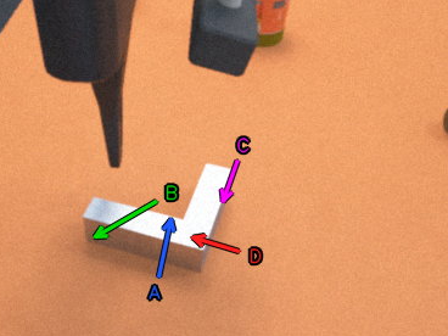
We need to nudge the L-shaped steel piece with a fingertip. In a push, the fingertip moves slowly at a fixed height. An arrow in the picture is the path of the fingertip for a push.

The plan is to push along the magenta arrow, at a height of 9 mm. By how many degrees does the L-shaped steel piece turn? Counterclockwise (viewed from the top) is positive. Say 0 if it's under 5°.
-11
